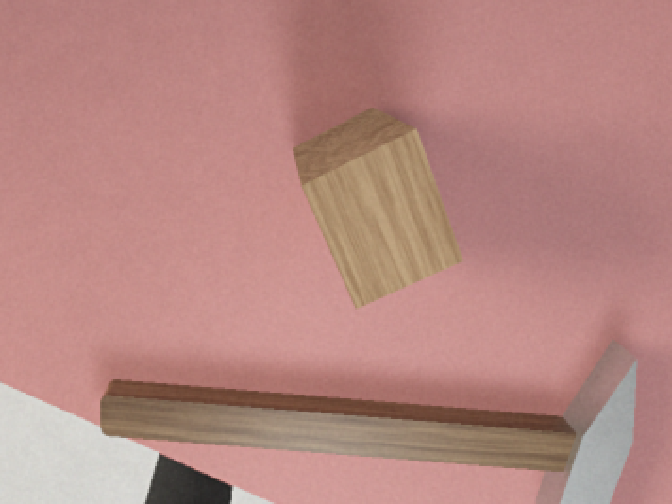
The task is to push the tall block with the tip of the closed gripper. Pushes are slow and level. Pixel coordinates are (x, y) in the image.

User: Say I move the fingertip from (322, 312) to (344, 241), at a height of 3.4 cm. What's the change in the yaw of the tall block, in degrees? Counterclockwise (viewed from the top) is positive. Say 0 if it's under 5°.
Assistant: 0

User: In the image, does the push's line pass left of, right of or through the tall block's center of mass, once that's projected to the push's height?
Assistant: Through it

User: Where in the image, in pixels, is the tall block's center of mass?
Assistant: (365, 196)

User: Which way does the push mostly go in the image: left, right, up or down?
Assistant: up
